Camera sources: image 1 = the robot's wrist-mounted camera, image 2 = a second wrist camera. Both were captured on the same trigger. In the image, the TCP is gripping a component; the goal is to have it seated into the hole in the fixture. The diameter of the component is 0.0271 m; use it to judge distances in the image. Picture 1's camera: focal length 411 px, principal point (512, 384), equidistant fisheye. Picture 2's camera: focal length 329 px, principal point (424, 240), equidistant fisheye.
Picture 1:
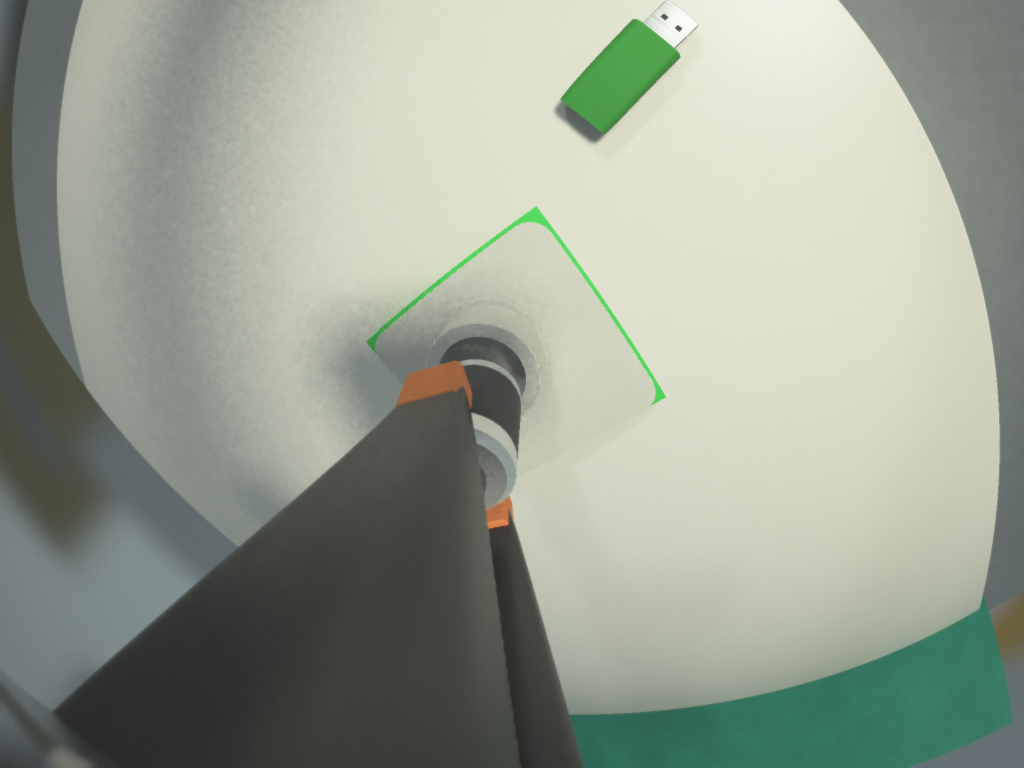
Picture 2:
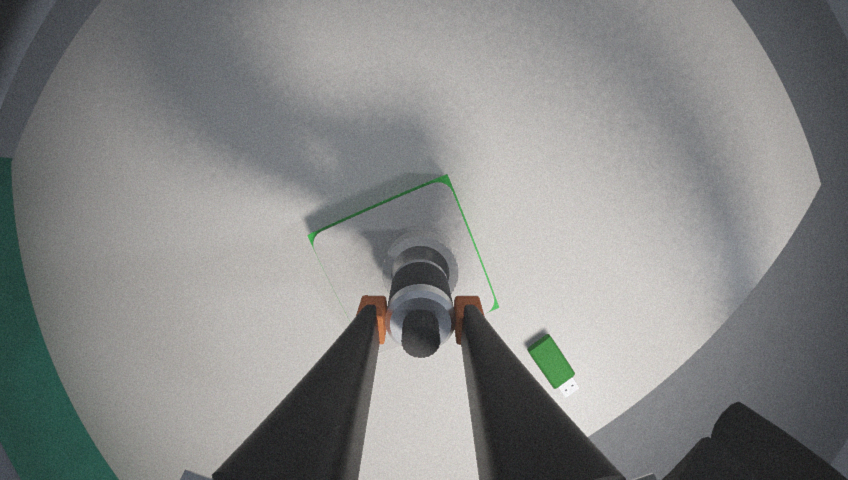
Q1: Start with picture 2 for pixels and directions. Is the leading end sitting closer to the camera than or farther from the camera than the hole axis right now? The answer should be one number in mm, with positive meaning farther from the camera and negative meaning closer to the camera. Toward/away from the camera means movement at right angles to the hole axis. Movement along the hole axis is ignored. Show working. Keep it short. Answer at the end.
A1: Picture 2: leading end at (419, 284), hole at (420, 274)
Picture 1: leading end at (478, 396), hole at (481, 378)
Let g be the gap along the axis, d the offset away from picture 2's camera, and s the offset to the right in picture 2
s ≈ -0.1 mm
In picture 2 it looks 4.9 mm out along the axis: 0.3 g + 0.95 d = 4.9
In picture 1 it looks 5.6 mm out along the axis: 0.51 g - 0.48 d - 0.72 s = 5.6
Solving: g = 12.1 mm, d = 1.3 mm
Answer: 1.3

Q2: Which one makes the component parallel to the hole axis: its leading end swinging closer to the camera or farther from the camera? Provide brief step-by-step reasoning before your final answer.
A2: If it were straight, the component would be seen about 19° from end-on
It's seen about 23° from end-on
Its tail end leans 23 - 19 = 4° farther from the camera, so its leading end points closer to the camera
Answer: Farther

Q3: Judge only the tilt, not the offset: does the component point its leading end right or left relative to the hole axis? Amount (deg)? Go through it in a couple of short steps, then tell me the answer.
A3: Leading end at (419, 284)
50 mm back along its center line: (420, 340)
If it were straight, that would be at (418, 332)
The difference has a component of 2.3 px right
At about 2.92 px/mm, that's 2.3 / 2.92 = 0.8 mm
Its tail end leans asin(0.8 / 50) = 1° that way, so its leading end points left
Answer: Left, 1 deg

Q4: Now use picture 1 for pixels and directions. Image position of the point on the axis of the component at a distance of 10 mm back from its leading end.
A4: (474, 412)

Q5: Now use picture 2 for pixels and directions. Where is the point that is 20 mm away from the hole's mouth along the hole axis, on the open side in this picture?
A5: (419, 287)

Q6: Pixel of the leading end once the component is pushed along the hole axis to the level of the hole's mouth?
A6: (420, 276)

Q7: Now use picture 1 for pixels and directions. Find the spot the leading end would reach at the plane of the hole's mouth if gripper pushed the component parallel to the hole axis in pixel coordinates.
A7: (485, 377)
